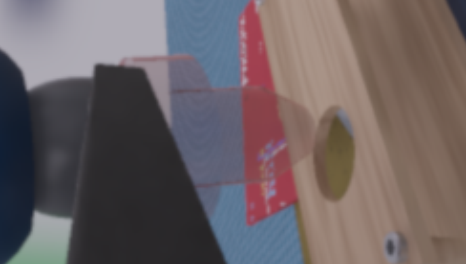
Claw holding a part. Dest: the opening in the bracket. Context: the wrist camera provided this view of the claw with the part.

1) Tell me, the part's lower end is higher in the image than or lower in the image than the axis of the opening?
Higher

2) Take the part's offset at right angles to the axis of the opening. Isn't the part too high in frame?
Yes

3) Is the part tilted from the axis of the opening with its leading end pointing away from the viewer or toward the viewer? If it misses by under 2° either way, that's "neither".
Away

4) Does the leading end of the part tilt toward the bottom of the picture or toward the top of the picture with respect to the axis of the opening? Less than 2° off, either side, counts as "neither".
Up

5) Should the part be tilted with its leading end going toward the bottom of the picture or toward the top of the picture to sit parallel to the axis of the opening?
Down

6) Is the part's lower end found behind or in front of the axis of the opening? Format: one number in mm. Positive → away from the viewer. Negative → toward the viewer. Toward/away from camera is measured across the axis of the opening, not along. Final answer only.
-15

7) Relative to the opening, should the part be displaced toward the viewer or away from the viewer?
Away from the viewer
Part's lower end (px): (303, 130)
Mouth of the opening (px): (332, 153)
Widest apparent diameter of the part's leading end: 48 px
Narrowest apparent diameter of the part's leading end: 24 px
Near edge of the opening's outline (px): (354, 155)
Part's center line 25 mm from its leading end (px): (190, 138)
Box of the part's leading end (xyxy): [292, 106, 316, 154]
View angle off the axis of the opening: 66°
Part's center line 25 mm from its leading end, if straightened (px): (186, 121)
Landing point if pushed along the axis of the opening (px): (363, 134)
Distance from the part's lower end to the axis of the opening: 15 mm
